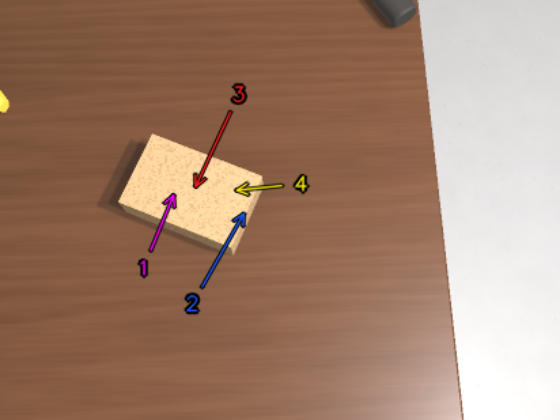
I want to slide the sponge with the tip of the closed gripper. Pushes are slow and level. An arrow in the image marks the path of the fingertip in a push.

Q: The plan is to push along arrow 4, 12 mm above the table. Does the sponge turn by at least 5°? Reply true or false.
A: false
